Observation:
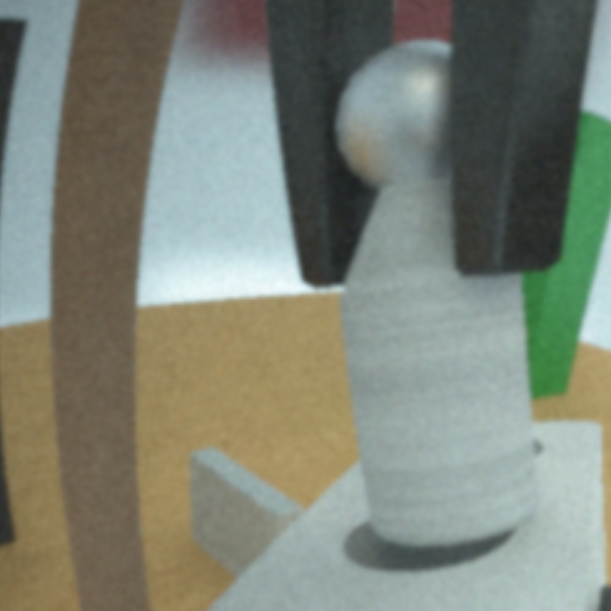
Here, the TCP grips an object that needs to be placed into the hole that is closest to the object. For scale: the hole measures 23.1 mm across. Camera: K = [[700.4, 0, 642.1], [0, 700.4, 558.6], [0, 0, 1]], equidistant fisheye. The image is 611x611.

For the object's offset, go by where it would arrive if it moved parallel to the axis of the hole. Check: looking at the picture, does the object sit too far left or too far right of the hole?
Too far right
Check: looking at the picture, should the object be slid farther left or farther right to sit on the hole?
Farther left
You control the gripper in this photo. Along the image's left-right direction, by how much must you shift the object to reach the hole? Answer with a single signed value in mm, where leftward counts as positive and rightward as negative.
+3.9 mm
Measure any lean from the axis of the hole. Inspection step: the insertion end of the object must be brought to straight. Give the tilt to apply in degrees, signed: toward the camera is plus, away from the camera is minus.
-2.7°
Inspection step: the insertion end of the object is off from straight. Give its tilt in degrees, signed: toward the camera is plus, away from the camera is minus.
2.7°
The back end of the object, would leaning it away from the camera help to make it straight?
No
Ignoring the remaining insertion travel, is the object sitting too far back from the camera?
Yes.
